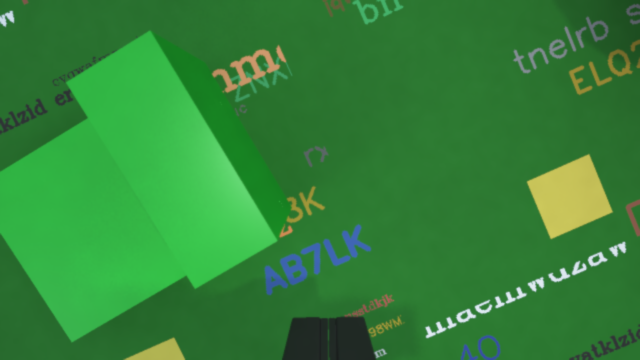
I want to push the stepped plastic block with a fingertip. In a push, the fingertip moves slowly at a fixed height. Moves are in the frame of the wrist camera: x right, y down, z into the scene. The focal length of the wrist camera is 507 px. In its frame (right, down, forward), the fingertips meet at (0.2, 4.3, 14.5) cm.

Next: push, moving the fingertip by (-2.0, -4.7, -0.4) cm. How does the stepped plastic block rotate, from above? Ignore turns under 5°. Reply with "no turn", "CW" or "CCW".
CCW
